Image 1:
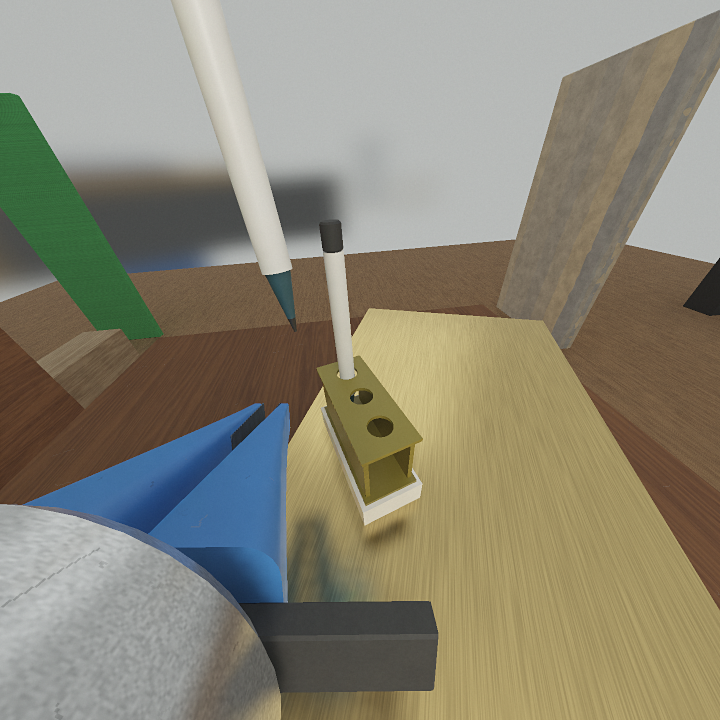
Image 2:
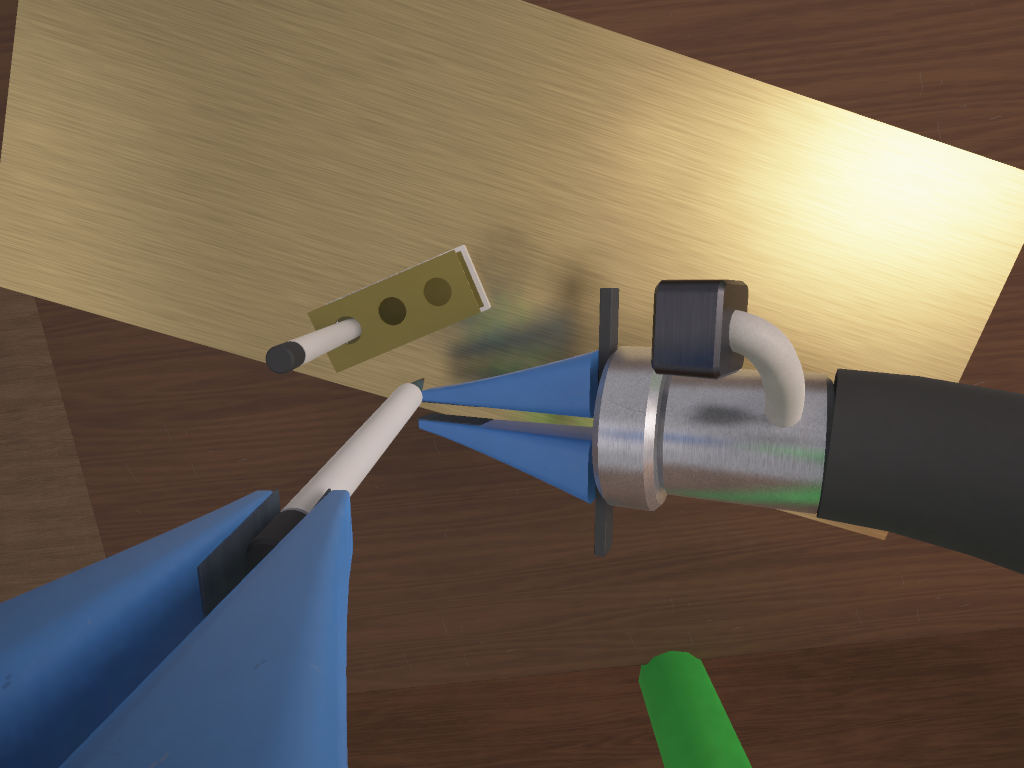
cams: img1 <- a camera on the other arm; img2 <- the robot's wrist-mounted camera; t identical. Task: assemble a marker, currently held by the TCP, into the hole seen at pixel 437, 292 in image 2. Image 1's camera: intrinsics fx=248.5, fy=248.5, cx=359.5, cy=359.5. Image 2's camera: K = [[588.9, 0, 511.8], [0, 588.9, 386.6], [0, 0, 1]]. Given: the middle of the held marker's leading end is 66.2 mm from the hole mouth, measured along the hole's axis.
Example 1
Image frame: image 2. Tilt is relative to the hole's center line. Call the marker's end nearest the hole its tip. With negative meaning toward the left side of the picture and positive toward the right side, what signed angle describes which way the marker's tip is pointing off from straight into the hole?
+6°
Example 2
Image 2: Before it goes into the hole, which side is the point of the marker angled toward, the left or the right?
It's angled toward the right.
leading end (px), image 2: [423, 379]
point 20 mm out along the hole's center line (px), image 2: [432, 294]
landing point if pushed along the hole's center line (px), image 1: [319, 429]
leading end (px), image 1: [295, 331]
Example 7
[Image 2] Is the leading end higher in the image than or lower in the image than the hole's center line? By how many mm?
35.9 mm lower
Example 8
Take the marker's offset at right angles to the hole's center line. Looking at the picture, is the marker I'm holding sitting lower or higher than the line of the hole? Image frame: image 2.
lower
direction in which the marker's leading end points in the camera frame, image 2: [0.10, -0.29, 0.95]
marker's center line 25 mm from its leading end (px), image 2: [408, 396]
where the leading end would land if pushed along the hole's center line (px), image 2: [439, 356]
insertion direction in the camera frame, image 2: [-0.01, -0.21, 0.98]
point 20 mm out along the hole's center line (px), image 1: [379, 402]
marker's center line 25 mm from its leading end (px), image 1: [277, 271]
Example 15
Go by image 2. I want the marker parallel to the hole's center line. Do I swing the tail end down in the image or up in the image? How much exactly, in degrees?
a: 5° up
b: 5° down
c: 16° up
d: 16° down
a
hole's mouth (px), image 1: [380, 425]
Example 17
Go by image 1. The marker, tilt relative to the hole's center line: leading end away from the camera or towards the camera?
towards
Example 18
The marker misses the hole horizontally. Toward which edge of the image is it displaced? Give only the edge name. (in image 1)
left
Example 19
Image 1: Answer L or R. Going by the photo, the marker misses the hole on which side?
L
